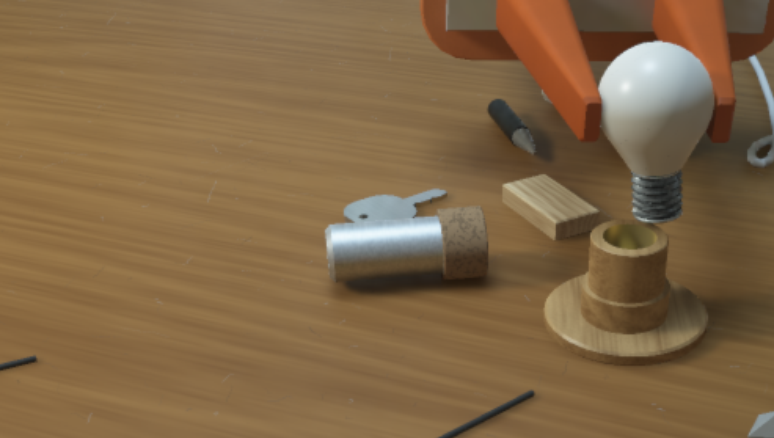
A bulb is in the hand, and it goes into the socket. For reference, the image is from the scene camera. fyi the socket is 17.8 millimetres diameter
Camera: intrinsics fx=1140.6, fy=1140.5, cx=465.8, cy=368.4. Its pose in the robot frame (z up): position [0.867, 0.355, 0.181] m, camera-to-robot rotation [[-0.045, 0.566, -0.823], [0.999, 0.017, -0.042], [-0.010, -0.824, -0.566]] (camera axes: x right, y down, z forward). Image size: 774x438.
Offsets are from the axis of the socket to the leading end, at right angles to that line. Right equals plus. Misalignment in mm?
8.5 mm
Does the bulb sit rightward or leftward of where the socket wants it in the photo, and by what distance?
Rightward, 8.5 mm
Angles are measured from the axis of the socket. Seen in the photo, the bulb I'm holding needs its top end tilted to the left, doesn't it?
No
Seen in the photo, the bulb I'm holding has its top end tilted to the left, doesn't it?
Yes
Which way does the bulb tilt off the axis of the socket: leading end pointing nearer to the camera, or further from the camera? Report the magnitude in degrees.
3 degrees nearer
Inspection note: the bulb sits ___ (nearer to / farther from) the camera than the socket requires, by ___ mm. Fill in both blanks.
Farther from, 13.1 mm
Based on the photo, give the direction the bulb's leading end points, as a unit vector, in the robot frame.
[0.07, 0.10, -0.99]
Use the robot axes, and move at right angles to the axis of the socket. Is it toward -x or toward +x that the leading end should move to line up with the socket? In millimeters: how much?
12.0 mm +x
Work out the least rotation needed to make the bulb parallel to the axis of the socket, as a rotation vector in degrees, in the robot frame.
[-6, 4, 0]
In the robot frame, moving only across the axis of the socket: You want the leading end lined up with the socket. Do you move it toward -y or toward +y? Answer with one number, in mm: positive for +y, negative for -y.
-10.1
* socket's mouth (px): (629, 236)
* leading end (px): (657, 214)
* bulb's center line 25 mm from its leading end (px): (655, 143)
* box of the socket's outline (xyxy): [602, 224, 656, 249]
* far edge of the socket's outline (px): (630, 224)
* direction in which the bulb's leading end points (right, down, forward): [0.11, 0.86, 0.50]
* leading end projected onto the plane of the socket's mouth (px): (657, 220)
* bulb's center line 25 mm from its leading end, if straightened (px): (664, 144)
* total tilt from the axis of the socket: 7 degrees
